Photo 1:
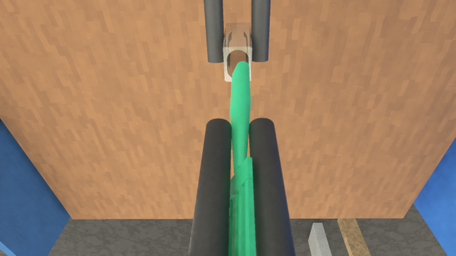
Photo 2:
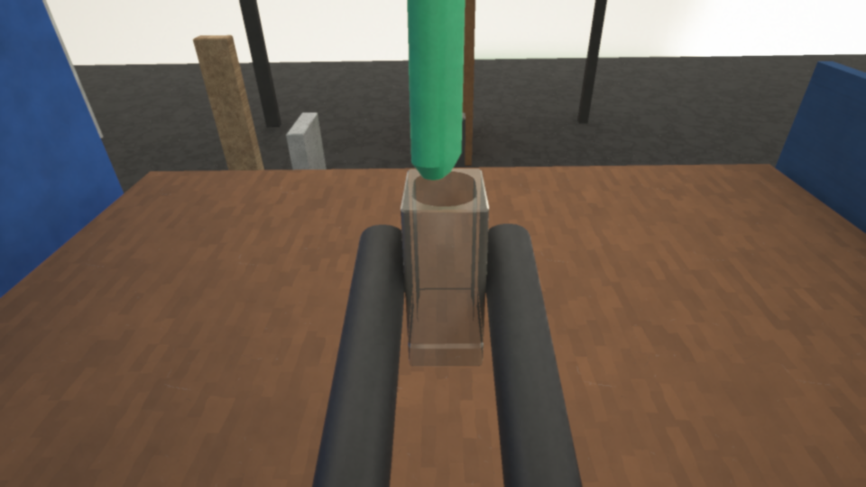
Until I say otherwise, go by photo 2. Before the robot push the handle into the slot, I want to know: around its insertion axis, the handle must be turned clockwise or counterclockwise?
Counterclockwise

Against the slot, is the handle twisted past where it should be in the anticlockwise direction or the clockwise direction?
clockwise

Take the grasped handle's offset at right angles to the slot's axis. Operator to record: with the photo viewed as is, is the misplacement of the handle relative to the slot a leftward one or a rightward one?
Leftward

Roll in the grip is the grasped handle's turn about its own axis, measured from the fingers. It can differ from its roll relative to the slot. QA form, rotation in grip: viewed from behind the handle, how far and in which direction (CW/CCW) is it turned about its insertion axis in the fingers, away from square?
25.0° CW

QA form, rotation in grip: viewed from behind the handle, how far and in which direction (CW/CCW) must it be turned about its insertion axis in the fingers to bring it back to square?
25.0° CCW

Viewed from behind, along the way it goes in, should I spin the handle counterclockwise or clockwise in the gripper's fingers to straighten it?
counterclockwise
